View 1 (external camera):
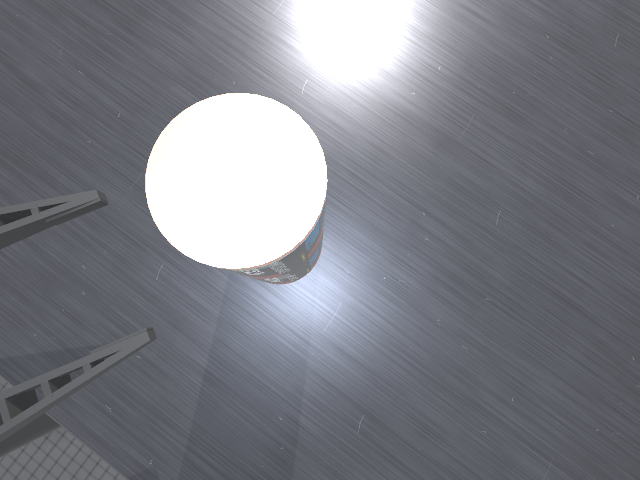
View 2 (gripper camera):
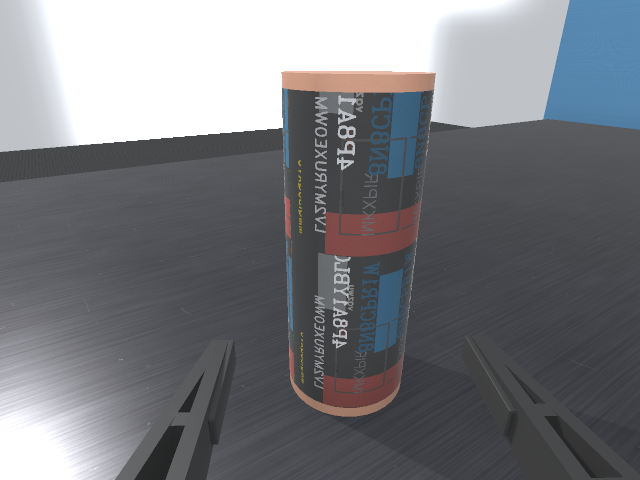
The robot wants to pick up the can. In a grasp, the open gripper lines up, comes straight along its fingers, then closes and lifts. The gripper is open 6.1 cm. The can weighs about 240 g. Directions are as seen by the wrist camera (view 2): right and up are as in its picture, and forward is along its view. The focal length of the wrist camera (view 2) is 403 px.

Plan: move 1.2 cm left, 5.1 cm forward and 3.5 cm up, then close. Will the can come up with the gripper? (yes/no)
no

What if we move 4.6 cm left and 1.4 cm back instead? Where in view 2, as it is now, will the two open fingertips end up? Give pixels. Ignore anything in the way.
(19, 368) and (286, 363)

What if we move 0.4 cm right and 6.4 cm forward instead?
(276, 309) and (419, 307)

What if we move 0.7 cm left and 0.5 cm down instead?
(207, 369) and (435, 364)

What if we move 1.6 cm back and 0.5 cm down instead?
(220, 392) and (488, 386)

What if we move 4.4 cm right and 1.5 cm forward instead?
(392, 337) and (589, 333)

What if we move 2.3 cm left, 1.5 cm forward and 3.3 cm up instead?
(170, 226) and (371, 225)
